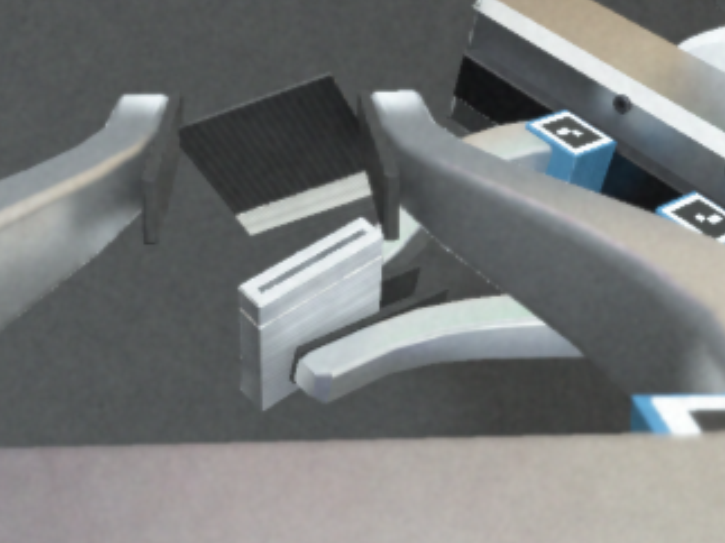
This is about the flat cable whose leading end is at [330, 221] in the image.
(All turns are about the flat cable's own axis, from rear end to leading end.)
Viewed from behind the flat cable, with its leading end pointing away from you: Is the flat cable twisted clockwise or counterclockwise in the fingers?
Counterclockwise

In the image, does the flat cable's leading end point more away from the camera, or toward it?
Away

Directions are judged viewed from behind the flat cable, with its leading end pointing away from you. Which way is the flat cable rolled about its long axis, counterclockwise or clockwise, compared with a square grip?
Counterclockwise

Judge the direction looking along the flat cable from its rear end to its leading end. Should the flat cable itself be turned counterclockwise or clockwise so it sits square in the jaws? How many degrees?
Clockwise, 7 degrees

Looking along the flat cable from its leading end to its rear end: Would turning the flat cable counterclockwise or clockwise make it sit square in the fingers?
Counterclockwise
